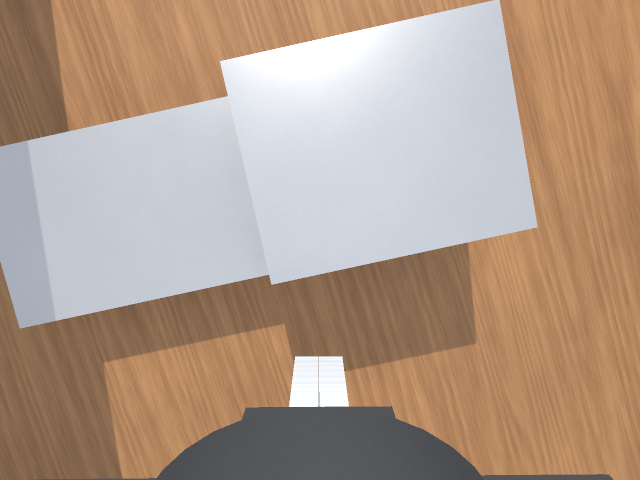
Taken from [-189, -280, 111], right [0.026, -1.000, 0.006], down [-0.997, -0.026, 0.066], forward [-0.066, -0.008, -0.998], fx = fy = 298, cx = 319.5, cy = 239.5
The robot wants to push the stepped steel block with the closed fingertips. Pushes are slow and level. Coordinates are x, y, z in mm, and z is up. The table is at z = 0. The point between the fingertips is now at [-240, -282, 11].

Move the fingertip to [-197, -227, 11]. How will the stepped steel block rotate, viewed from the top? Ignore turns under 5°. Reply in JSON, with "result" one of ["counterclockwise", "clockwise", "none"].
{"result": "clockwise"}
